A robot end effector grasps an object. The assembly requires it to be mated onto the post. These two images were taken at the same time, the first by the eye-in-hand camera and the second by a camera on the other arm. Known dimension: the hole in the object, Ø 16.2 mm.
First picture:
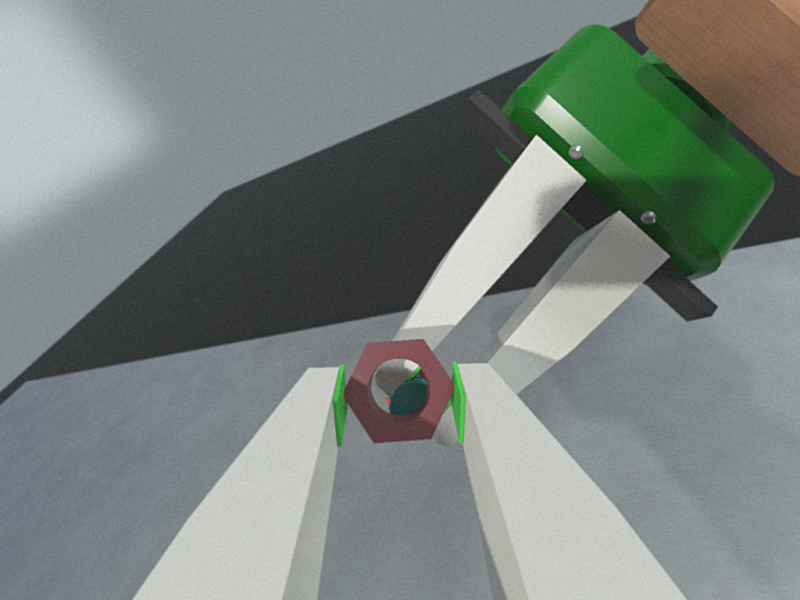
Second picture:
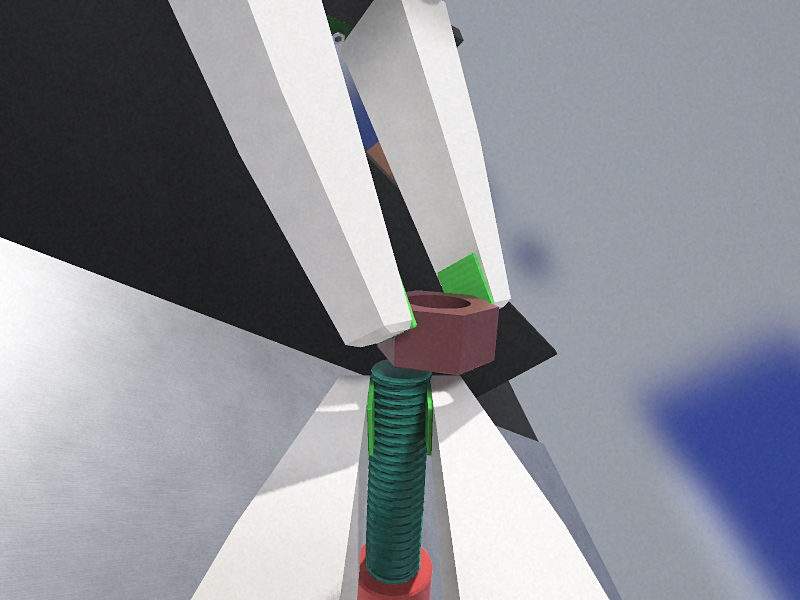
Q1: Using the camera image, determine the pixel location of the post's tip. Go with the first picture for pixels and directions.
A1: [415, 407]
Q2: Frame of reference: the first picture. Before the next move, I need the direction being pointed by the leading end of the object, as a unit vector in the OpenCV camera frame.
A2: [0.00, 0.12, 0.99]
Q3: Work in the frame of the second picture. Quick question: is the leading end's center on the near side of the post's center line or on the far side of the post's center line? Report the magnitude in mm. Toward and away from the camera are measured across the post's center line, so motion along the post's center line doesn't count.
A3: near side, 0.9 mm
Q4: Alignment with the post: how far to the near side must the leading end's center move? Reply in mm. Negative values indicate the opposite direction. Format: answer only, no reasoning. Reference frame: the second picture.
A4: -0.9
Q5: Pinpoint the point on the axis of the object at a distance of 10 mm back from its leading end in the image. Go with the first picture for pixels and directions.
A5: [399, 389]
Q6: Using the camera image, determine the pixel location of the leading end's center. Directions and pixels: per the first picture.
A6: [399, 386]
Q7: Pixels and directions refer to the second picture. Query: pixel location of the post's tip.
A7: [401, 368]
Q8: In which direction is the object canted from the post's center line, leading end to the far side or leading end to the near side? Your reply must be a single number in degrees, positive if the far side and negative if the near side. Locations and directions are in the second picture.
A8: 0
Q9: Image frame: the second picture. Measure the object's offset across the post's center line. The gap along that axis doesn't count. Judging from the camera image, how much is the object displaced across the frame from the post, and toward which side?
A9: 8.0 mm toward the right
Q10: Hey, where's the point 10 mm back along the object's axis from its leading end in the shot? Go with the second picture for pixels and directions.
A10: [436, 315]
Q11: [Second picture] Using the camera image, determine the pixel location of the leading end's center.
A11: [434, 354]
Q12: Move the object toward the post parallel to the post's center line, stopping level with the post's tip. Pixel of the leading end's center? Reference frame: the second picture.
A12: [433, 371]
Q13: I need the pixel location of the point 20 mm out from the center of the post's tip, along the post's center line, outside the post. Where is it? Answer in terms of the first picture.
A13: [418, 416]
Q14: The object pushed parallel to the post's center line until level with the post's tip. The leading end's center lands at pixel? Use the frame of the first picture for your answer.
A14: [399, 385]
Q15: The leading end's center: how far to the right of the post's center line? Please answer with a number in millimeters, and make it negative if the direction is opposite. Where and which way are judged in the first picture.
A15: -4.9
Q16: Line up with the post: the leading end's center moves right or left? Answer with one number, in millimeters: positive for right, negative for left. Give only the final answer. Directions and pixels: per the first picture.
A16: 4.9
